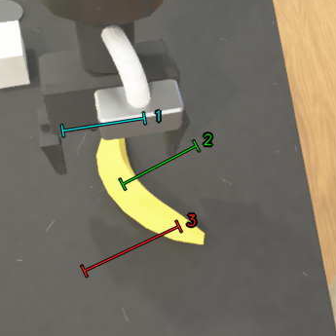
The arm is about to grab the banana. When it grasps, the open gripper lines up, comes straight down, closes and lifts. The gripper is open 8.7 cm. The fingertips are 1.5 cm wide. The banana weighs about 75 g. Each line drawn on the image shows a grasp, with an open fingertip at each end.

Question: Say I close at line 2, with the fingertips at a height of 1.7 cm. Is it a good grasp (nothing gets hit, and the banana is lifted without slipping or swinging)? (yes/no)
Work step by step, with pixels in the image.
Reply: Open fingertips: (122, 184) and (196, 145)
Way in: a finger hits the banana at (116, 180).
Answer: no
